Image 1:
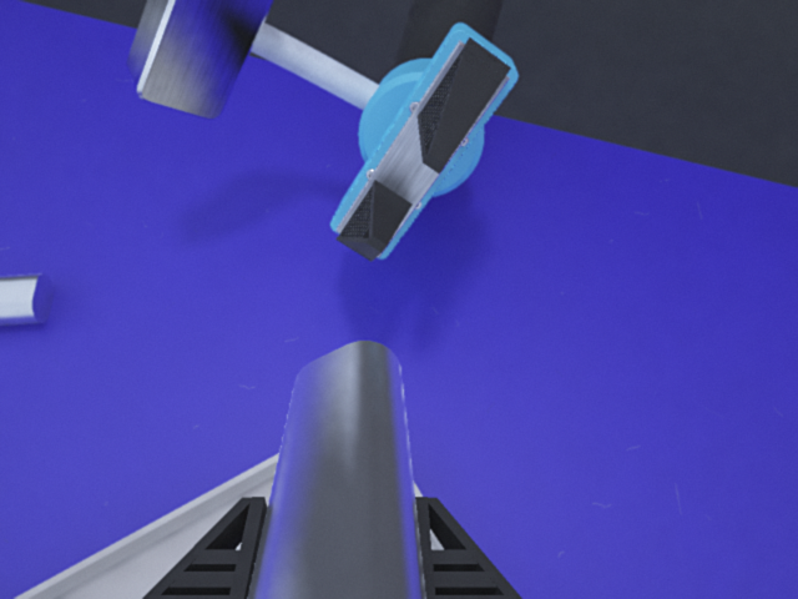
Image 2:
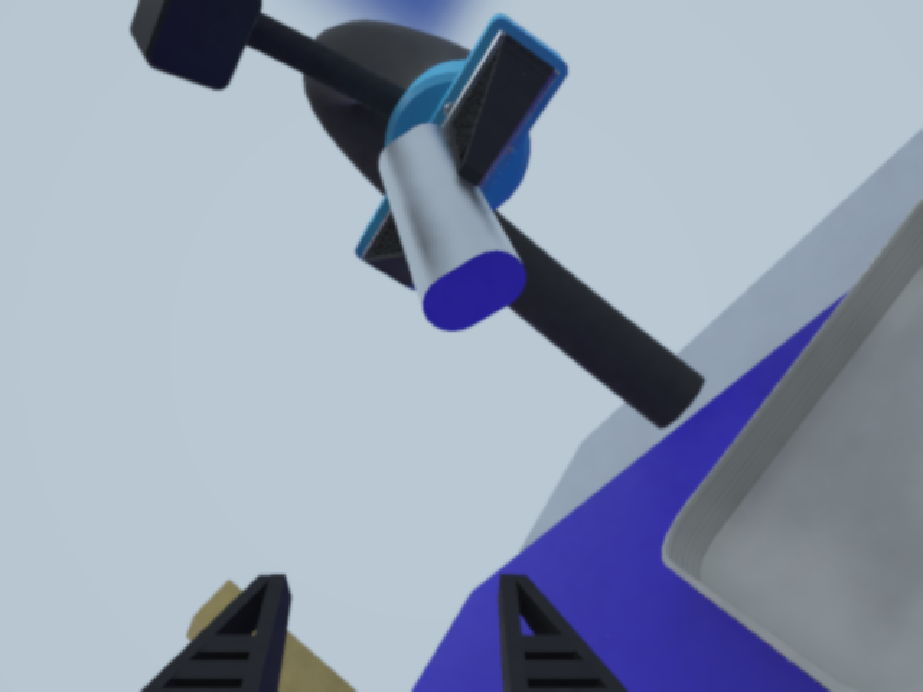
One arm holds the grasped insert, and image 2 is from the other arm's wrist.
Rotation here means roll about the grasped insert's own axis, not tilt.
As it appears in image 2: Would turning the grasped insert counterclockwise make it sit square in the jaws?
Yes

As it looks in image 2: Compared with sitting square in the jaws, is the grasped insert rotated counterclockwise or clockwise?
Clockwise

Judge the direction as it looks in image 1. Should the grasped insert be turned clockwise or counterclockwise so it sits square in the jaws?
Clockwise

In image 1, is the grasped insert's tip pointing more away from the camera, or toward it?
Away
